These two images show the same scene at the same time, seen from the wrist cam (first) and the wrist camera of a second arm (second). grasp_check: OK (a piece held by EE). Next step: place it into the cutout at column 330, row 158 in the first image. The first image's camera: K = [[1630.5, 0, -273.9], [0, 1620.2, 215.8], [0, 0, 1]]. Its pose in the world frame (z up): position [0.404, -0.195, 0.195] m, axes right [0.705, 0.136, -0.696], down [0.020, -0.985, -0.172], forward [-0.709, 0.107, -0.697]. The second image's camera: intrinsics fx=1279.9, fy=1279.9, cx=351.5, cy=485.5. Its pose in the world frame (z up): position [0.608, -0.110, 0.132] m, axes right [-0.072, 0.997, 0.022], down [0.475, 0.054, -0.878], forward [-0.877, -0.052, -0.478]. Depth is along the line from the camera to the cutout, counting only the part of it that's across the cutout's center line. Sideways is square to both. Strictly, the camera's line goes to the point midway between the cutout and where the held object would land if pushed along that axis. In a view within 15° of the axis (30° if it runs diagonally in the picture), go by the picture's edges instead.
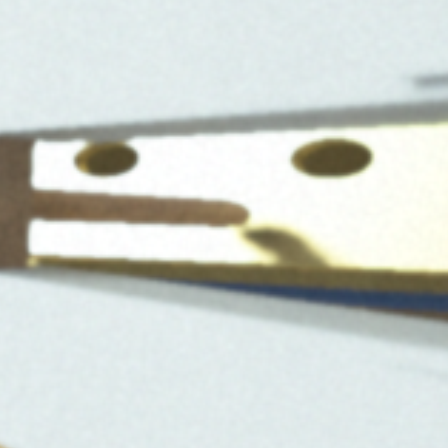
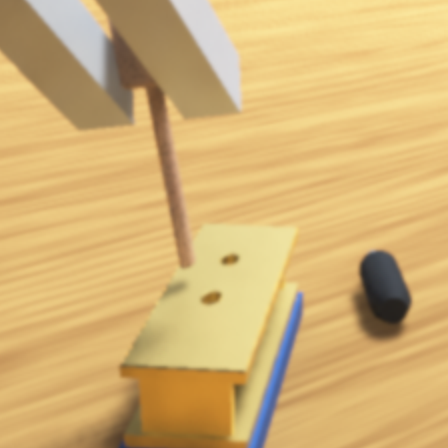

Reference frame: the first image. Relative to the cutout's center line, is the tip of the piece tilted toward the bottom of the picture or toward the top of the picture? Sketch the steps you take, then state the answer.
Tip at [217, 213]
30 mm back along its center line: [63, 205]
If it were straight, that would be at [68, 160]
The difference has a component of 43.7 px toward the bottom of the picture
At about 10.19 px/mm, that's 43.7 / 10.19 = 4.3 mm
Its rear end leans asin(4.3 / 30) = 8° that way, so its tip points toward the top of the picture
So: Up
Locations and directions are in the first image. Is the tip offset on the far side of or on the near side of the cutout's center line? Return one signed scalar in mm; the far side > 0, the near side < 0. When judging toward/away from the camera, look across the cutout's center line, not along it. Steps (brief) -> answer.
The first image: tip at [217, 213], cutout at [330, 158]
The second image: tip at [188, 263], cutout at [211, 297]
Let g be the gap along the axis, d the offset away from the first image's camera, and s the offset downward in the first image
s ≈ 10.2 mm
In the first image it looks 7.9 mm out along the axis: 0.46 g + 0.89 d - 0.05 s = 7.9
In the second image it looks 8.3 mm out along the axis: 0.94 g + 0.3 d + 0.17 s = 8.3
Solving: g = 4.8 mm, d = 7.0 mm
So: 7.0
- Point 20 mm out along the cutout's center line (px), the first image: [243, 119]
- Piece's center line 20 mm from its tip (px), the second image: [172, 181]
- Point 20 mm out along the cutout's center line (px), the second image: [208, 214]
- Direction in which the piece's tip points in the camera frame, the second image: [0.13, 0.88, 0.46]
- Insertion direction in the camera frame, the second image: [-0.02, 0.88, 0.48]
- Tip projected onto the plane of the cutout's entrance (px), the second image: [188, 281]
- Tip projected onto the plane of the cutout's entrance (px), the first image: [237, 220]
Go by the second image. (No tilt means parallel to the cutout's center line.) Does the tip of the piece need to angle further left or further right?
Further left
